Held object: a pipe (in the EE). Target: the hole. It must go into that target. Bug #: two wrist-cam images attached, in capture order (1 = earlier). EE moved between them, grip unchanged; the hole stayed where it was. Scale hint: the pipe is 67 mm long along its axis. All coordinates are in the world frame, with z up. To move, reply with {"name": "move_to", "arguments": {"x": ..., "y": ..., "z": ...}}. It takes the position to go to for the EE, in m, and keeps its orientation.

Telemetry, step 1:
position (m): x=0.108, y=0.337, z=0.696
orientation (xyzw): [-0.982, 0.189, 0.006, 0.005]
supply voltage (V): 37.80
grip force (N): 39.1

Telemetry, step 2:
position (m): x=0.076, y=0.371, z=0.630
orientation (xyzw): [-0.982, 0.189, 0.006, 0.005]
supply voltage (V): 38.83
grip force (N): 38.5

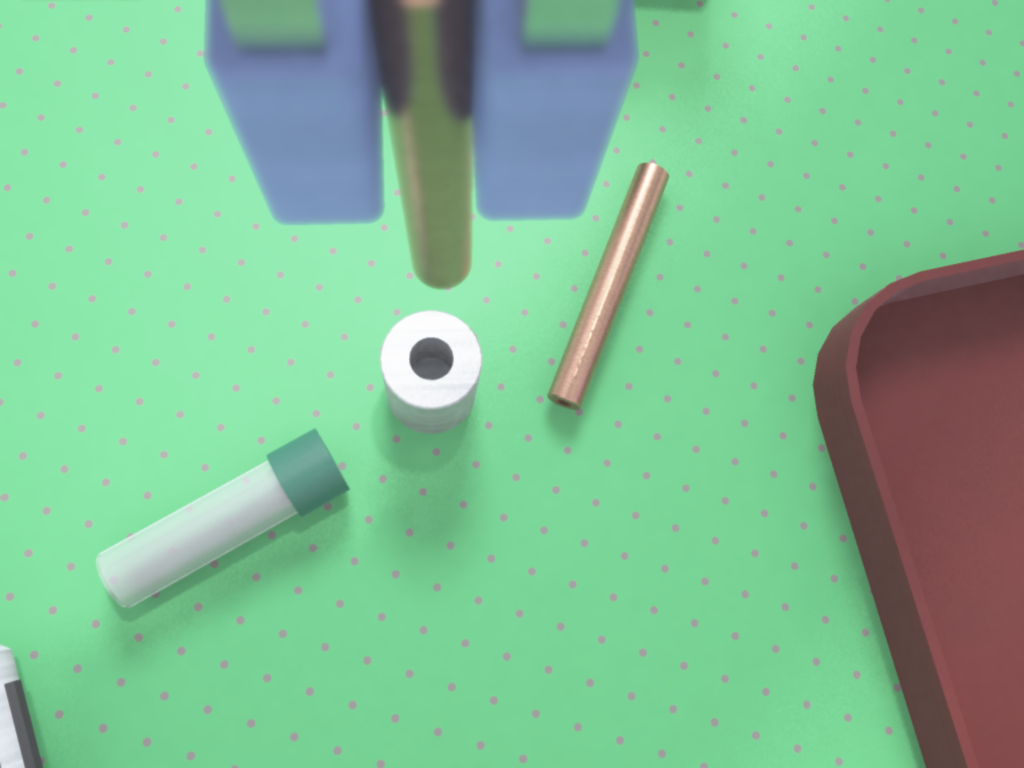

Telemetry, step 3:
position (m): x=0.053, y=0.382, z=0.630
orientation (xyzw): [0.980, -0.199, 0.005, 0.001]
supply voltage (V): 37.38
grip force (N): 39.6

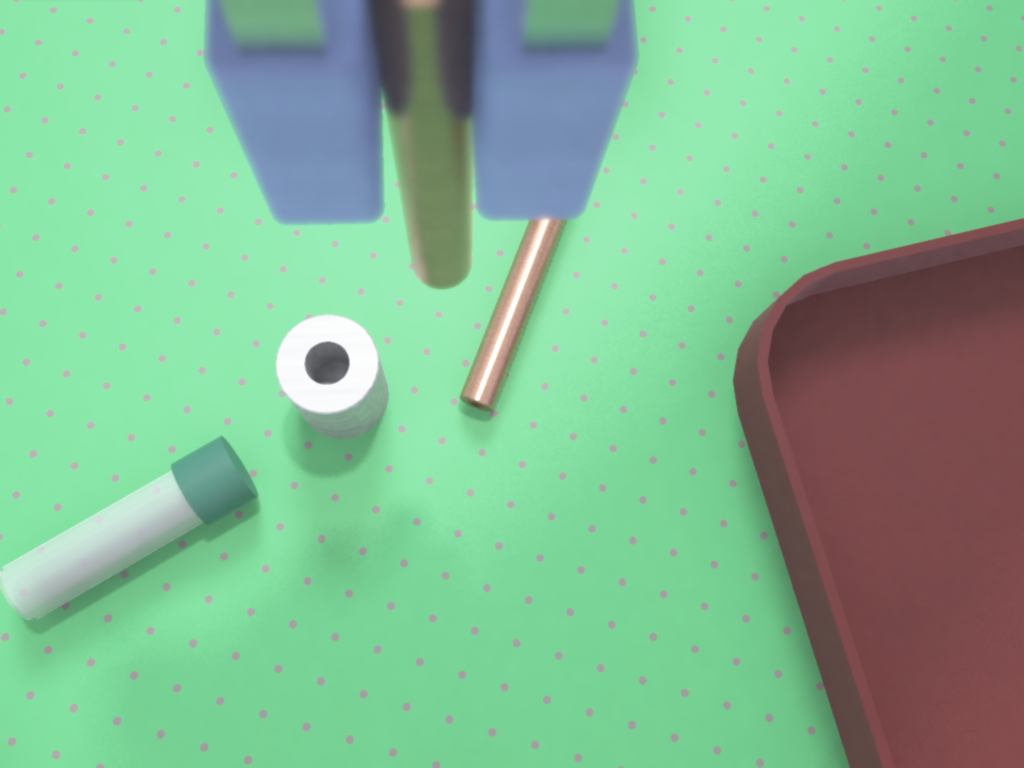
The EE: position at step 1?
x=0.108, y=0.337, z=0.696

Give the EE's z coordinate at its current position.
0.630

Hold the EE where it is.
{"name": "move_to", "arguments": {"x": 0.053, "y": 0.382, "z": 0.630}}
